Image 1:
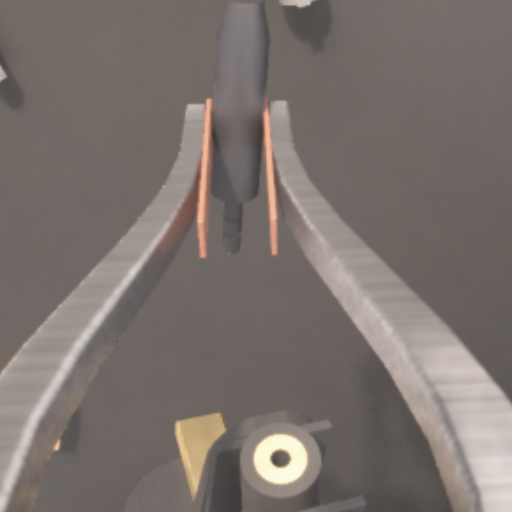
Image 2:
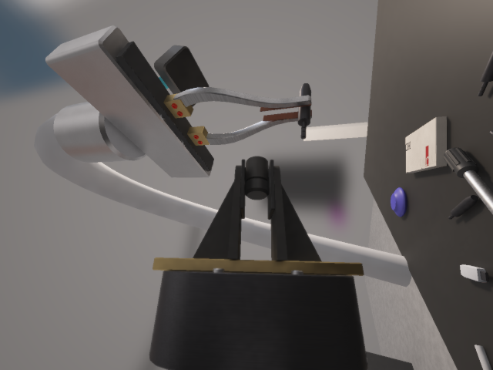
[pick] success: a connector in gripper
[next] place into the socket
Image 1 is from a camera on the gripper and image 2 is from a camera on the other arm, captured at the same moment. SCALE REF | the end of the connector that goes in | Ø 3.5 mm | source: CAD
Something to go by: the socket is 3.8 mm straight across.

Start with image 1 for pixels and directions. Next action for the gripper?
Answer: Tilt the connector's rear end 4 deg left and 9 deg towards the camera, pivoting on its tip. Move the connector 8.4 mm right and 31.3 mm towards the camera. Then push it straight in.
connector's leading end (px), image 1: x=231, y=250
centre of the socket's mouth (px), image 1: x=280, y=458
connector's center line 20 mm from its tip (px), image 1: x=236, y=161
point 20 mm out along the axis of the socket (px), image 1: x=281, y=392
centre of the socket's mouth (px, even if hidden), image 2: x=256, y=163
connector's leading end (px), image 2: x=303, y=138
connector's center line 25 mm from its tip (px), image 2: x=304, y=110
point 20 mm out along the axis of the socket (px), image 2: x=257, y=140
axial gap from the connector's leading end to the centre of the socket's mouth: 21.5 mm
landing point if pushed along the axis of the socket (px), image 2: x=307, y=163
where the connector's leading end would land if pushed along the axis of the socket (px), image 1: x=234, y=322
